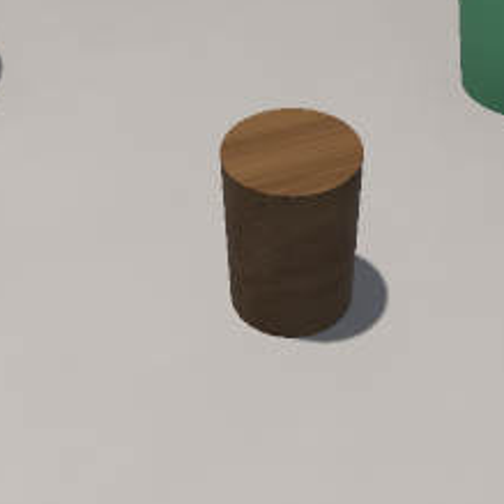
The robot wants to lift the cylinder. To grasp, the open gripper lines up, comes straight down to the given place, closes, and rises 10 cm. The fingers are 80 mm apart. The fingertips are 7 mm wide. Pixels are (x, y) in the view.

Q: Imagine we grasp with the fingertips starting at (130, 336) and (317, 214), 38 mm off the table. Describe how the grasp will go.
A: A finger hits the cylinder on the way in.
